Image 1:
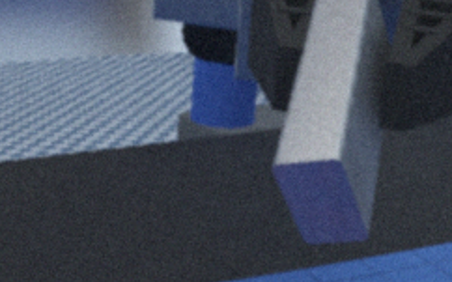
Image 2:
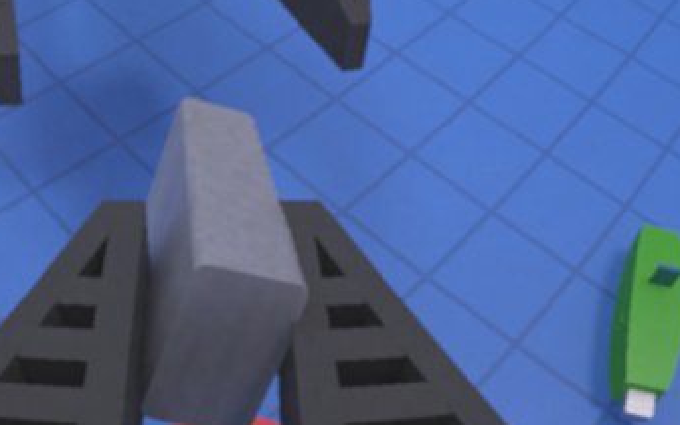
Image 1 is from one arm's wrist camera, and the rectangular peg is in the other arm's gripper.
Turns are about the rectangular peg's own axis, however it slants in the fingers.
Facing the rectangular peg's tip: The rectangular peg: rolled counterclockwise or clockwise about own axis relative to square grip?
counterclockwise
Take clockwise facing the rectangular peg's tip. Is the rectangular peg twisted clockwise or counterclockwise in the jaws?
counterclockwise
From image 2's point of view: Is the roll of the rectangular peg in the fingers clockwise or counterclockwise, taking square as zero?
clockwise
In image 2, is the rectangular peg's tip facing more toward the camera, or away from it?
away
